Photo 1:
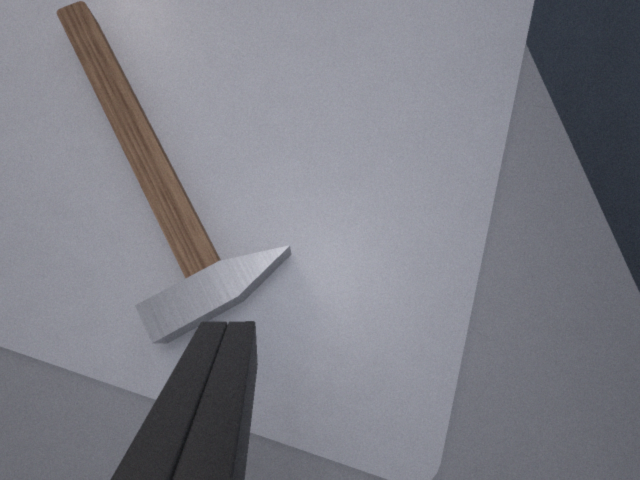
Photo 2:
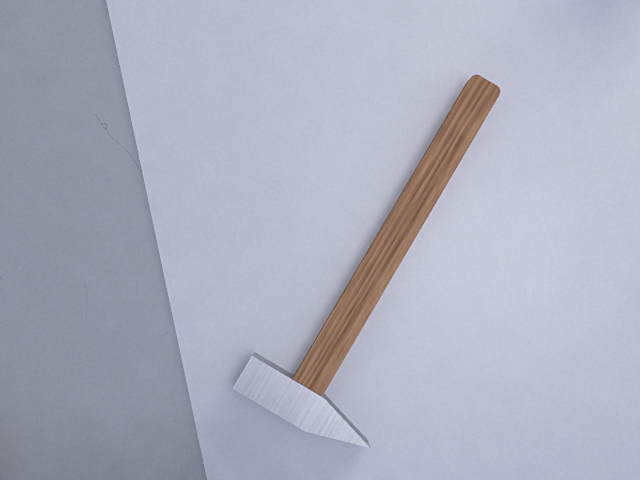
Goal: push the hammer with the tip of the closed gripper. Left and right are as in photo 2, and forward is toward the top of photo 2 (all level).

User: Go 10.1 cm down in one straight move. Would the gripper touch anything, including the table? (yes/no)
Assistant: no
